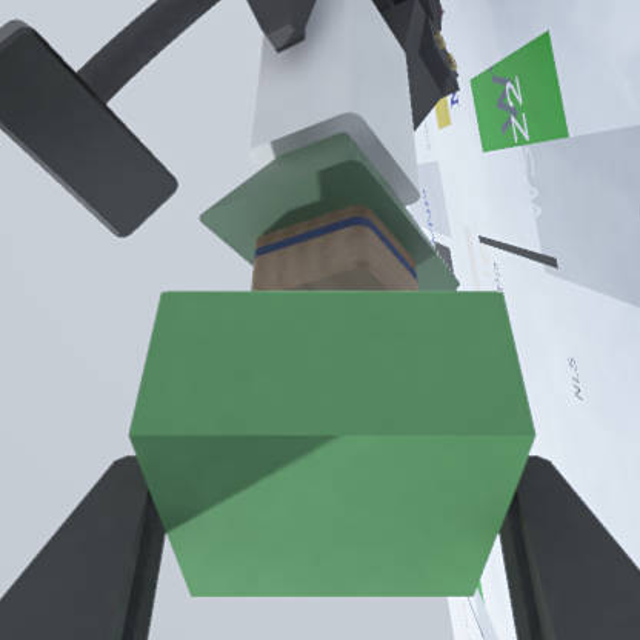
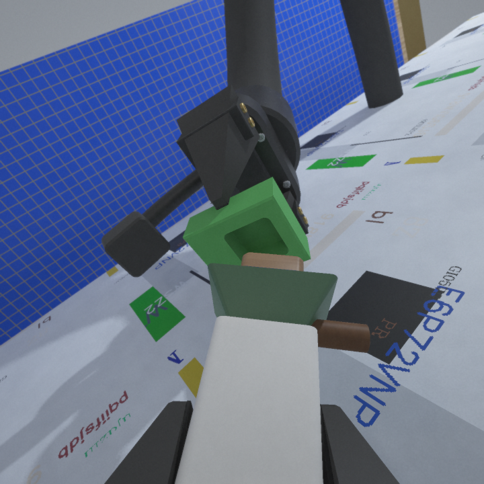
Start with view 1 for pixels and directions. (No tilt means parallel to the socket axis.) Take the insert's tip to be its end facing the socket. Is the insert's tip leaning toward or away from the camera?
It's leaning away from the camera.
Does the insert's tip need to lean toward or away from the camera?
It needs to lean toward the camera.
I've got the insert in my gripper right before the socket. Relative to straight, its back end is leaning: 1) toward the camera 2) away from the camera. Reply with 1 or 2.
1
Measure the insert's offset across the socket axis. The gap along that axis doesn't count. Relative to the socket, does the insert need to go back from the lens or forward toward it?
Forward toward the lens, 6.2 mm.
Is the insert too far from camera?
Yes
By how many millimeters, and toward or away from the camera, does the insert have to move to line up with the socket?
6.2 mm toward the camera.
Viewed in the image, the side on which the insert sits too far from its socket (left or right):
Right
